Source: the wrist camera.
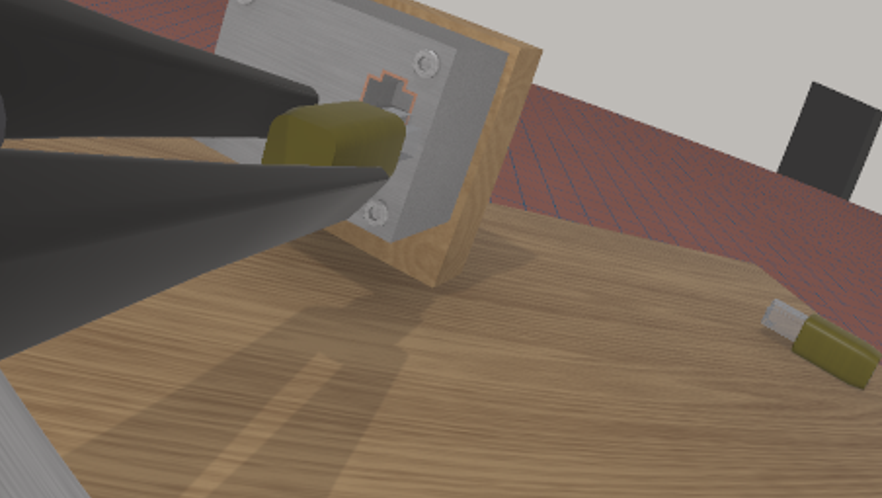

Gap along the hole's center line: 5.2 mm
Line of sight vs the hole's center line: 29°
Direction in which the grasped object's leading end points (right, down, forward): [0.42, -0.12, 0.90]
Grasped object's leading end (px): (396, 134)
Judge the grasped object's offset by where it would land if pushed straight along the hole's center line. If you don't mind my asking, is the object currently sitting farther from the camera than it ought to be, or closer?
closer
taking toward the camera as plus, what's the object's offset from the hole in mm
+4.4 mm
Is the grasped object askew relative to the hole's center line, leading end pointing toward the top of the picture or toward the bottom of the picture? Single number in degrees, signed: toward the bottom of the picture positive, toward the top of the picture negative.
-2
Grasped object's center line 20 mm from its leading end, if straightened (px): (349, 140)
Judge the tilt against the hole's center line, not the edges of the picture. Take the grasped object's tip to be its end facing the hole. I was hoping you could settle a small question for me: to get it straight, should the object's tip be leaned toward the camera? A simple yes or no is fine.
Yes
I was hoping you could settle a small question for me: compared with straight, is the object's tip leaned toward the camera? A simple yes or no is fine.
No
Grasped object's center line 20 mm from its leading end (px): (359, 142)
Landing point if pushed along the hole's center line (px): (406, 132)
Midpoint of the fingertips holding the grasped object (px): (331, 152)
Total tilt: 6°
